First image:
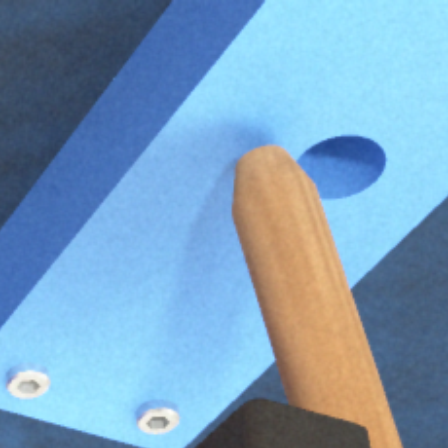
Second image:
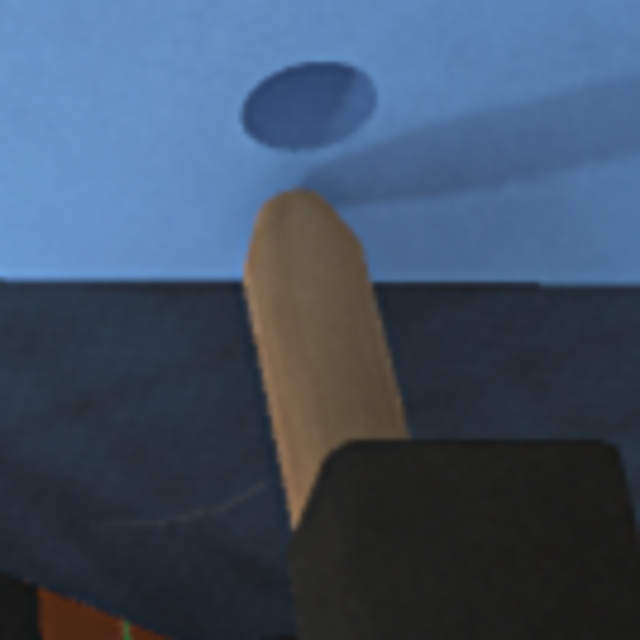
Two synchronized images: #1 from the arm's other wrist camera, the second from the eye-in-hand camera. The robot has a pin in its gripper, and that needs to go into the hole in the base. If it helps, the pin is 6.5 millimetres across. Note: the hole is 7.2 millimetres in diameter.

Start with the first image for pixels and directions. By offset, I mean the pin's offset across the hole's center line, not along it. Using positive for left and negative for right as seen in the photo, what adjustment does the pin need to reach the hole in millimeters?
-6 mm
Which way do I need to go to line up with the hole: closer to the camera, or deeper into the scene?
Deeper into the scene.
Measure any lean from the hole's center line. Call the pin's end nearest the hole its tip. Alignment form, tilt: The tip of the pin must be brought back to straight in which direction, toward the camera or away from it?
The tip must be brought back 7° away from the camera.
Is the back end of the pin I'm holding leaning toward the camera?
No.
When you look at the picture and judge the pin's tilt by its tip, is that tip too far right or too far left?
The tip is too far left.
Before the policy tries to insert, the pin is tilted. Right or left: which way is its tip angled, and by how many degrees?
Left, 7 degrees
